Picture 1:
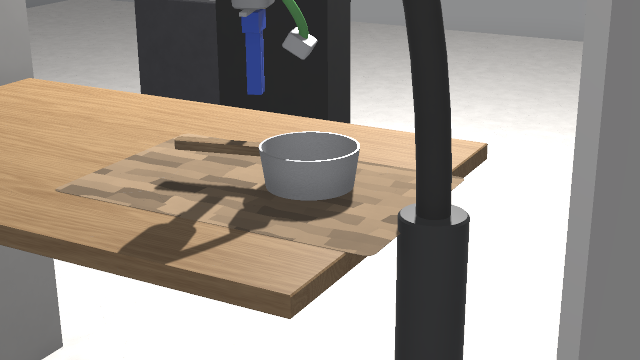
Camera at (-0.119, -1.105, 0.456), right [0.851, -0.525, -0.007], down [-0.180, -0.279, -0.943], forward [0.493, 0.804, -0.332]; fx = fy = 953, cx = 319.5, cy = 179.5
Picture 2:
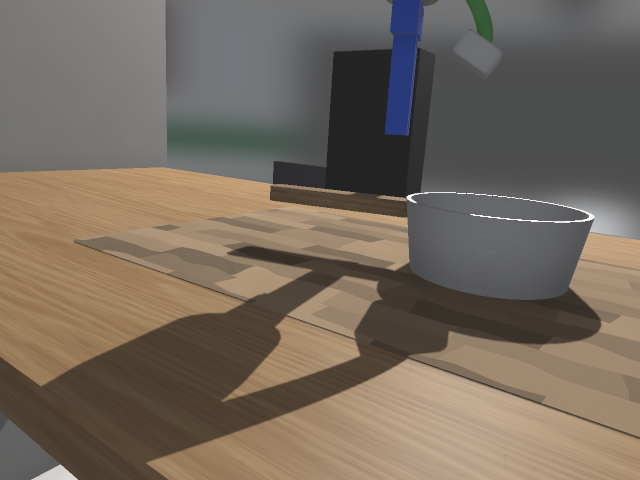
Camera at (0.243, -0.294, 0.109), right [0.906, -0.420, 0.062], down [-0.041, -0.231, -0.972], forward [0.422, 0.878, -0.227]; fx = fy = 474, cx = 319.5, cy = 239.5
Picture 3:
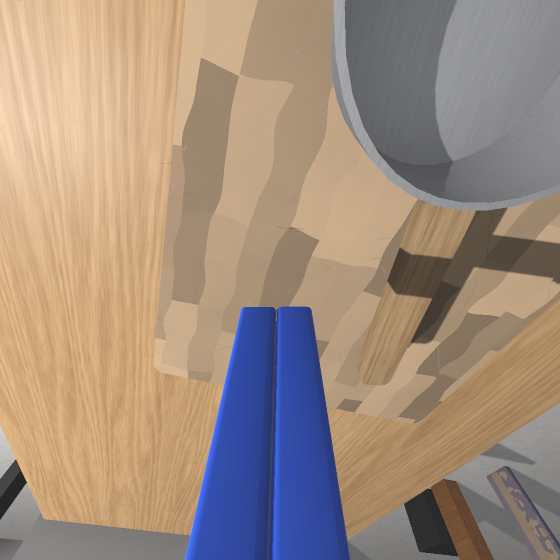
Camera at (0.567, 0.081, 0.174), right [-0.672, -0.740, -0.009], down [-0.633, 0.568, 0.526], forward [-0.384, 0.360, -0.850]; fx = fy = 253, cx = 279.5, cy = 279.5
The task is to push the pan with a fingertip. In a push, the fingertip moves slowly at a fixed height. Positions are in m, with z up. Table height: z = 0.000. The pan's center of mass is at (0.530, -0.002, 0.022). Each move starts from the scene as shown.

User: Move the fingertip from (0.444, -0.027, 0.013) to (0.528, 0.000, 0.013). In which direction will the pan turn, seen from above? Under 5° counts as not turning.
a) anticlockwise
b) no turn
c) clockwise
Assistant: b

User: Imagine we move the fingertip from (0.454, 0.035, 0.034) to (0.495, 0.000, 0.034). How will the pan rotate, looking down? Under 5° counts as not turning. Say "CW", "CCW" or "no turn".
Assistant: CCW

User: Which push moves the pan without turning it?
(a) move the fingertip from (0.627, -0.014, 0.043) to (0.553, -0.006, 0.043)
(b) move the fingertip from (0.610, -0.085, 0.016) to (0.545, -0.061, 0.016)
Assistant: (a)
